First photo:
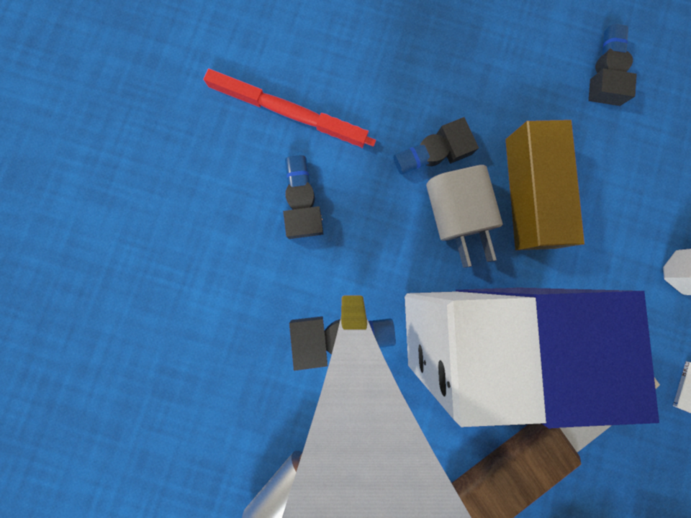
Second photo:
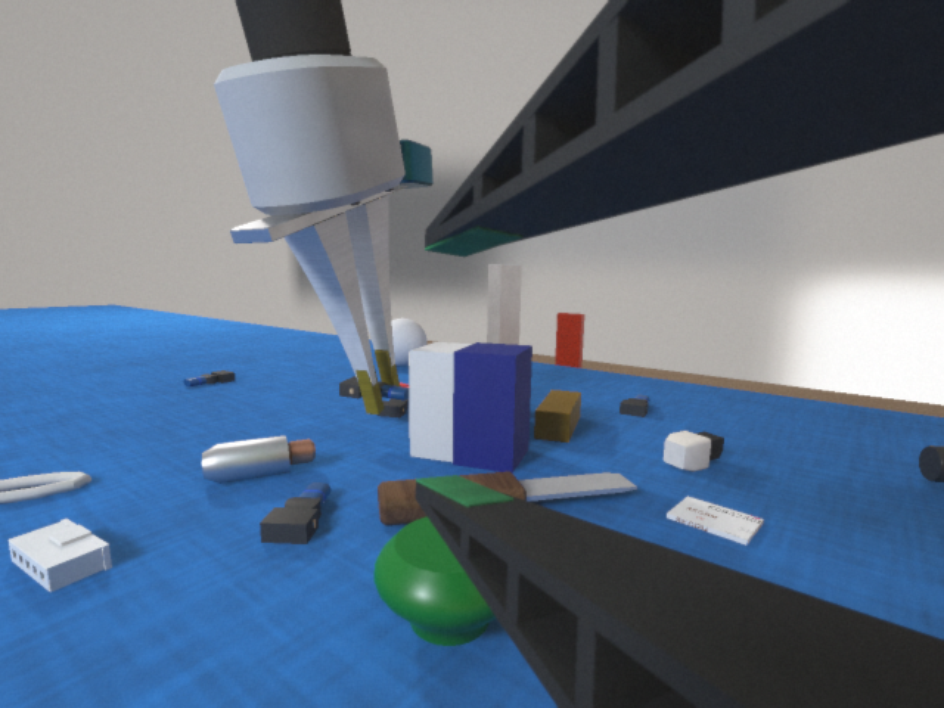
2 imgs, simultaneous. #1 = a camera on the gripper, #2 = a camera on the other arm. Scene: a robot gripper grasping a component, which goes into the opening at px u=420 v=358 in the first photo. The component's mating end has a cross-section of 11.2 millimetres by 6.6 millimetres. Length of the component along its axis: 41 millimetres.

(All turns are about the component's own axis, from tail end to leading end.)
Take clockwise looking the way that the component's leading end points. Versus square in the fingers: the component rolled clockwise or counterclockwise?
counterclockwise

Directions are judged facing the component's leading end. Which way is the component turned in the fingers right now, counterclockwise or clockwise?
clockwise
